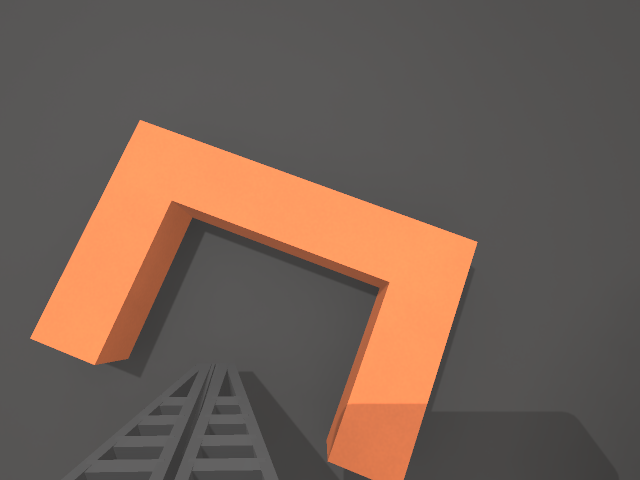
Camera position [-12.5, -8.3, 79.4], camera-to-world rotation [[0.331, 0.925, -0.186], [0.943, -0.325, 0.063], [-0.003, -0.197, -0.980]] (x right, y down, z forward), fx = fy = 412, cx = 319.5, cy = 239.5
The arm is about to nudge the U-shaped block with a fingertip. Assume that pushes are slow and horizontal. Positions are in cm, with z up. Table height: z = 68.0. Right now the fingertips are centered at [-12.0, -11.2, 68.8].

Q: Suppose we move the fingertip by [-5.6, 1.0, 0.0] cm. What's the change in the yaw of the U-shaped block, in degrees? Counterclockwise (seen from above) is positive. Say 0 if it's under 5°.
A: -18

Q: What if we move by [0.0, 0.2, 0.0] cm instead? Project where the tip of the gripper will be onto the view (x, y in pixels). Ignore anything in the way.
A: [227, 376]

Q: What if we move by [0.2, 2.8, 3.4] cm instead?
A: [334, 362]

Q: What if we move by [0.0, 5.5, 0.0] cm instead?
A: [425, 304]

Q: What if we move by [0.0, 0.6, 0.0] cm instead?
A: [241, 371]

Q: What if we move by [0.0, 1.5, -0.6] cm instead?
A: [280, 356]
